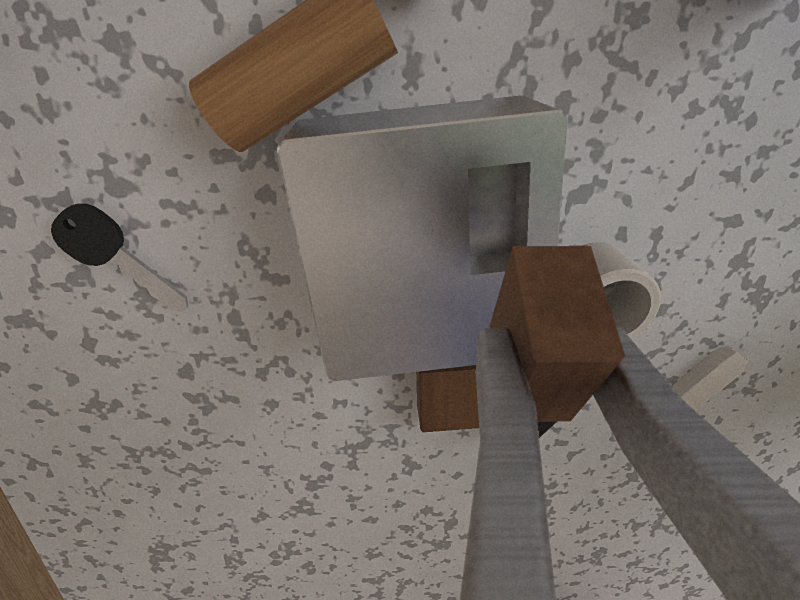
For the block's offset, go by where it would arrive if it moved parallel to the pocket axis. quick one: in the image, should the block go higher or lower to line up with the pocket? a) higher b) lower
a
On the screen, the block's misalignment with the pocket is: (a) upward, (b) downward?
(b) downward
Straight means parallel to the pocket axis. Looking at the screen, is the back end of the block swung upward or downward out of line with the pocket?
downward
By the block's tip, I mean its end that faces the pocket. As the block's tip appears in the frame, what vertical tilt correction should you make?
Tip tilted down
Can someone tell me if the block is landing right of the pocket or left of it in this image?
It's landing right of it.
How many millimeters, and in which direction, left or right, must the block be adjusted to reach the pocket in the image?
1.2 mm, left
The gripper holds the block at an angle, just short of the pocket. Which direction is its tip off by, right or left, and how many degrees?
Right, 3 degrees
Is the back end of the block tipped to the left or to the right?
left
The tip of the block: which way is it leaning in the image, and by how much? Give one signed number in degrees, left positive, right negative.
-3°
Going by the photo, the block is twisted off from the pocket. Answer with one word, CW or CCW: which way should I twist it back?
CCW
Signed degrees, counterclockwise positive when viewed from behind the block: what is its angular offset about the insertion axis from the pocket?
-4
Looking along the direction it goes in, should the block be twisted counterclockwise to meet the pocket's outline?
Yes.
